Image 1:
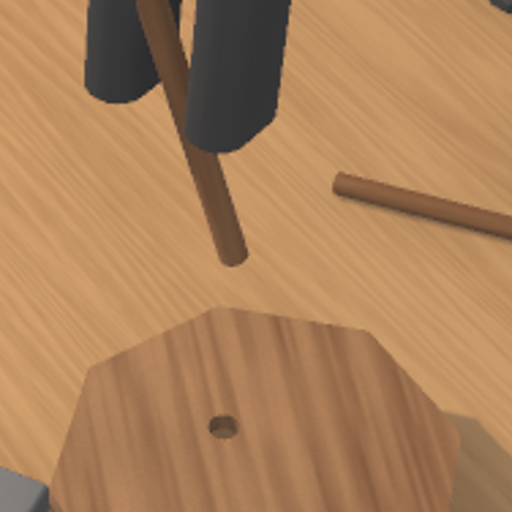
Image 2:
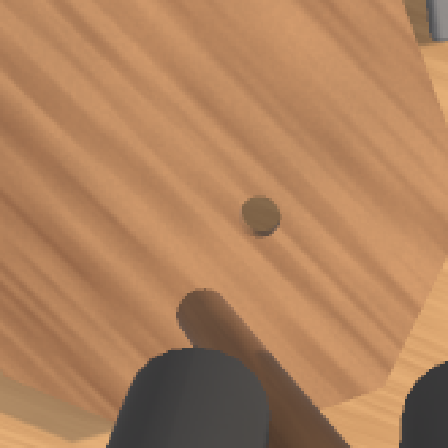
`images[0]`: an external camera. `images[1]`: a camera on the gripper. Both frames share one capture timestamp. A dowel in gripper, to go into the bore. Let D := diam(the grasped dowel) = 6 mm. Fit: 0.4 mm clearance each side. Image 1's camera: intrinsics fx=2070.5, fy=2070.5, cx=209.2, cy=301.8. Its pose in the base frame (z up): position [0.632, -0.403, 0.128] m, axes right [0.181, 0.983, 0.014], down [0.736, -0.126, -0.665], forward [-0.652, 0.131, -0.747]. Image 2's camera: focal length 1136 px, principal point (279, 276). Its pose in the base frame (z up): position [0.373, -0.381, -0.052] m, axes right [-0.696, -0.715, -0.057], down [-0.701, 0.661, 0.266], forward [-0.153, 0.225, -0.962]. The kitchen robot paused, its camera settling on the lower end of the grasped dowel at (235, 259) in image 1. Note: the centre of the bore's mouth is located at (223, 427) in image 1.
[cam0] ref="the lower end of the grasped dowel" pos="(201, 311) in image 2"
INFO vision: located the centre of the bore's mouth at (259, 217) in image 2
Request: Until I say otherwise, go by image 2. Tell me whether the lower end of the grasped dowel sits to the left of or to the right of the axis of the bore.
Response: left
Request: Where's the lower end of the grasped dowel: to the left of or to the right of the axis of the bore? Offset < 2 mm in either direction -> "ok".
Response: left
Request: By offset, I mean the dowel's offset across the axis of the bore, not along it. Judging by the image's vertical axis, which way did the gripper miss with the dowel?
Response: Up
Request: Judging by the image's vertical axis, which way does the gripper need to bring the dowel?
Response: Down
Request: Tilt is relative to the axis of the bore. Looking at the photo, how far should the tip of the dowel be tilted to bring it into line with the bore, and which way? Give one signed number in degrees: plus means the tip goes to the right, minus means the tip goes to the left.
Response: 20°
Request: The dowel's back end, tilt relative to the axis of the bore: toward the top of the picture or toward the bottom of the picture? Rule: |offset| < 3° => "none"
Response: none
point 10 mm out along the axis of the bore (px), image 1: (224, 398)
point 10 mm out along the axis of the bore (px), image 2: (254, 231)
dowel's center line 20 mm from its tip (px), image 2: (247, 372)
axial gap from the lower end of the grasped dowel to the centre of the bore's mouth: 57.3 mm
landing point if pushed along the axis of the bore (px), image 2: (244, 207)
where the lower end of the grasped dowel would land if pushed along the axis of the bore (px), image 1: (229, 436)
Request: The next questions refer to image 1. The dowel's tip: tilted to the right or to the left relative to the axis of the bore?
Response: right
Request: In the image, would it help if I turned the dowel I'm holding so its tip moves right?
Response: No
